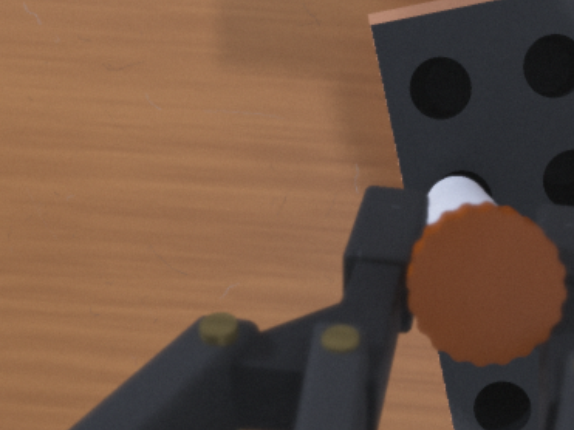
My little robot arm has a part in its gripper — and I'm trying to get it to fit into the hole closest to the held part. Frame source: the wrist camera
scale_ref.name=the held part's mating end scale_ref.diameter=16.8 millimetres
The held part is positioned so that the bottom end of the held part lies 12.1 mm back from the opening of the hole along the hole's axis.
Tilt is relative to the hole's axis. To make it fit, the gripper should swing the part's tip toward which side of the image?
Right
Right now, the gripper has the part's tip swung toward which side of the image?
Left
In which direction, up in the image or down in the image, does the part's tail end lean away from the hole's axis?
Up
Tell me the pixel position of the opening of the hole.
(462, 200)
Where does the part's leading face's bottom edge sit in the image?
(456, 234)
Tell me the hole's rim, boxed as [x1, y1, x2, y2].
[432, 170, 492, 230]
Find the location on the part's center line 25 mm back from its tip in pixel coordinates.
(460, 216)
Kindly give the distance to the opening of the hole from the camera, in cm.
23.5 cm
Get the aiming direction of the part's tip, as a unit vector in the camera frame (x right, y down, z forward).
[-0.04, -0.12, 0.99]
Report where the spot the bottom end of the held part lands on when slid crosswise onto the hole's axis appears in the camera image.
(460, 207)
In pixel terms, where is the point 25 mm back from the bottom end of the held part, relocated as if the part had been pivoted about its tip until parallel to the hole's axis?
(451, 223)
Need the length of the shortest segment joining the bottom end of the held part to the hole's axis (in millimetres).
1.0
